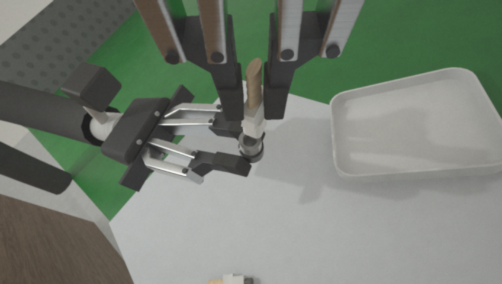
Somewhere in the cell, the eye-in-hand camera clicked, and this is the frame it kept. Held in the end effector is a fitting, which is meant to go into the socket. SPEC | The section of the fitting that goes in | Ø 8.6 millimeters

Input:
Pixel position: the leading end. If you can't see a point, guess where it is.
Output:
(255, 133)

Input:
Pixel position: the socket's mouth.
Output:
(249, 139)

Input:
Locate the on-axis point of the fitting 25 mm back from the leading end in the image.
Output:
(254, 112)

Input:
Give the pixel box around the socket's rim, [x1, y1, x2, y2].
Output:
[242, 132, 257, 146]

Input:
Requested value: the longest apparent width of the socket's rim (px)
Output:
15

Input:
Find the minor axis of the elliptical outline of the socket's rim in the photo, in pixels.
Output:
14

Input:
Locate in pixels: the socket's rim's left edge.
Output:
(242, 140)

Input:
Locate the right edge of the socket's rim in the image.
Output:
(257, 138)

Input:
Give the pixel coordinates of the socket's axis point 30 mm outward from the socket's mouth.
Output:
(246, 117)

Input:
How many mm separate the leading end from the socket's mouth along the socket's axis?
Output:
0.3 mm

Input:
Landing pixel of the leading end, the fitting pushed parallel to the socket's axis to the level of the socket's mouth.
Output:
(255, 133)

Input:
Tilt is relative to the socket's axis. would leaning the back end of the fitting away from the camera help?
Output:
no

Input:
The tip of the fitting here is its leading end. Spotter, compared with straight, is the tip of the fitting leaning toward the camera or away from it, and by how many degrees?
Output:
Toward the camera, 2°

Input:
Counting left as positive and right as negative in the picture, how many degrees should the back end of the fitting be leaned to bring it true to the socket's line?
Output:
2°

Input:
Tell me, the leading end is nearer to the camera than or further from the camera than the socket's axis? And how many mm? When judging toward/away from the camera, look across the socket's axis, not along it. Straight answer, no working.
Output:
3.8 mm further

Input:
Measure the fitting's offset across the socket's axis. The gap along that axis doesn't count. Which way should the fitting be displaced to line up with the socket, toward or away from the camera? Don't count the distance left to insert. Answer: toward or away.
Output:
toward
